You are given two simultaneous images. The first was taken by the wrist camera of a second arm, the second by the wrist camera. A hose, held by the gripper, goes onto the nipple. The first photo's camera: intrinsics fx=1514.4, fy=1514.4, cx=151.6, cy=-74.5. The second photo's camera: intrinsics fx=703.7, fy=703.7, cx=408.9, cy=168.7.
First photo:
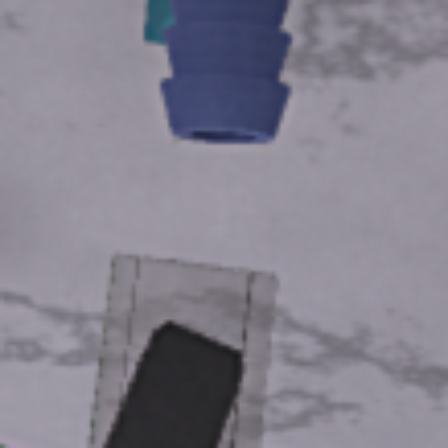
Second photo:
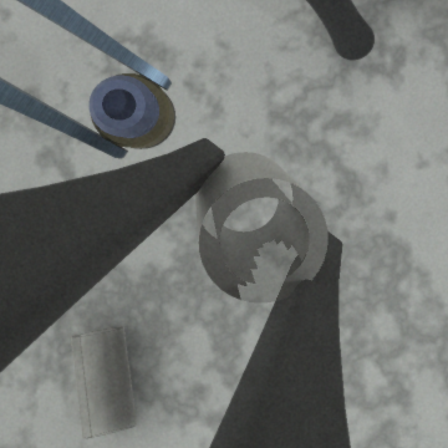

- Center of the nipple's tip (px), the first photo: [222, 136]
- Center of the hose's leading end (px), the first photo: [195, 263]
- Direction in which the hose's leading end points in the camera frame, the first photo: [0.12, -0.97, 0.20]
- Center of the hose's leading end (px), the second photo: [244, 199]
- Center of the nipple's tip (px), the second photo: [119, 104]
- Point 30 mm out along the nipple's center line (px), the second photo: [95, 91]
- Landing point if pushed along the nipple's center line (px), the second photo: [242, 196]
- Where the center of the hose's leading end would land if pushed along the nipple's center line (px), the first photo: [199, 175]
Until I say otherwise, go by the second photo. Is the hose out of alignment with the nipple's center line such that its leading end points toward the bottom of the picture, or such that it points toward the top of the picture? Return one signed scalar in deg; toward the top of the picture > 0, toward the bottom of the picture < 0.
6
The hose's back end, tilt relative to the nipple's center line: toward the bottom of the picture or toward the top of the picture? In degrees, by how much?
6° down
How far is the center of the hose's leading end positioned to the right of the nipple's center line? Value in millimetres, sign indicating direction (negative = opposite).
23.2
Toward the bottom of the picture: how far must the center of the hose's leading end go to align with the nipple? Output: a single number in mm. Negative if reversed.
-18.2
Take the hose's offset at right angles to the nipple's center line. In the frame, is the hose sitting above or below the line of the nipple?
Below
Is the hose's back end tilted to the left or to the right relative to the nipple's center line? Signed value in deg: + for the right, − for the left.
2
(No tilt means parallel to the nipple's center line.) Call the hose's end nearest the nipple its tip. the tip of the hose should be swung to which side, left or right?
right
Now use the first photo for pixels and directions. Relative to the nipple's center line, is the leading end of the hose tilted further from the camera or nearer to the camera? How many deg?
5° nearer
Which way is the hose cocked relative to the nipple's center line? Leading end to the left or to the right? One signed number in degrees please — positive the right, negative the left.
4
